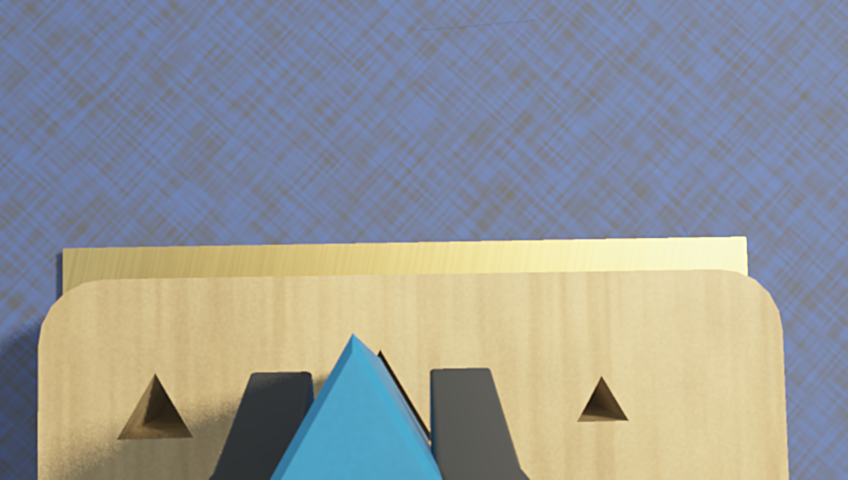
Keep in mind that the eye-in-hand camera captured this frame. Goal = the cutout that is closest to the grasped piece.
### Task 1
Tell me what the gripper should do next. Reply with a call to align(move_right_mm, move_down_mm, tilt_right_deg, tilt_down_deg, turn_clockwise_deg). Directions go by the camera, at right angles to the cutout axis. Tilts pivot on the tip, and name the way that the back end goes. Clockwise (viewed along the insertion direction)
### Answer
align(0.0, 0.2, 2, 5, 0)
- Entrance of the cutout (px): (381, 411)
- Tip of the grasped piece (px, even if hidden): (381, 412)
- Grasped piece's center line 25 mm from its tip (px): (376, 416)
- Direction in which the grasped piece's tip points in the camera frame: [-0.02, 0.16, 0.99]
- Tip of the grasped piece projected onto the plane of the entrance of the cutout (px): (381, 410)
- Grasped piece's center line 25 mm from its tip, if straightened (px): (380, 431)
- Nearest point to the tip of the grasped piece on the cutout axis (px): (381, 413)
